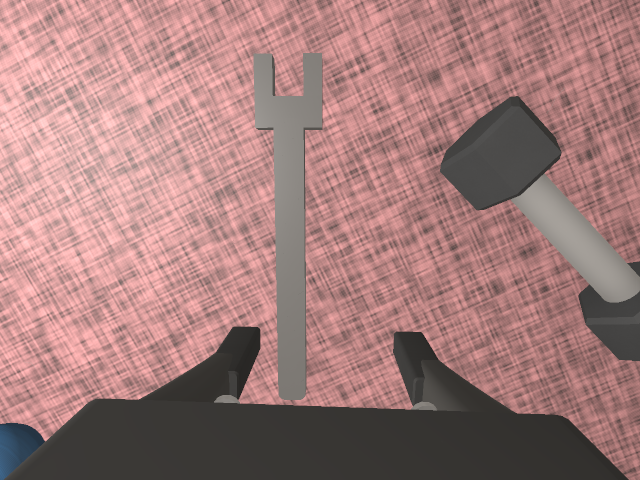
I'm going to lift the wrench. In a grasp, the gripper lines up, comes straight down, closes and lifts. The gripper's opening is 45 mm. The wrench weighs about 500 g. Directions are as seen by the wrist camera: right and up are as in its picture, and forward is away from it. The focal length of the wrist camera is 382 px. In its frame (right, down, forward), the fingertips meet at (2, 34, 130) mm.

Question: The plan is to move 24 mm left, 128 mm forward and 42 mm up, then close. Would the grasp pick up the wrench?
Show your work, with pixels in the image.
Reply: Open fingertips: (254, 228) and (320, 229)
Their height above the table: 16 mm
Way in: clear.
Between the pads: nothing. They close 4 mm short of it.
Answer: No.

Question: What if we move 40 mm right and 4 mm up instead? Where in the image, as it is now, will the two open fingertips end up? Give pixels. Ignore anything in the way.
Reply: (378, 325) and (512, 330)

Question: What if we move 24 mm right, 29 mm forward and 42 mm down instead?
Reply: (327, 420) and (436, 424)

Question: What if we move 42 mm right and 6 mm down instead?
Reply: (383, 356) and (516, 361)

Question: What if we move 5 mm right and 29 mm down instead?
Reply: (275, 422) and (408, 427)

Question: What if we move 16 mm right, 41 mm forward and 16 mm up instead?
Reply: (311, 279) and (412, 281)

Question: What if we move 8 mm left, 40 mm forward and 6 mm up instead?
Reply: (255, 302) and (357, 305)

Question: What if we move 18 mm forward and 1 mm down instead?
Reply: (268, 328) and (384, 331)

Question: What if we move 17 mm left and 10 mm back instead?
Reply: (202, 346) and (345, 351)
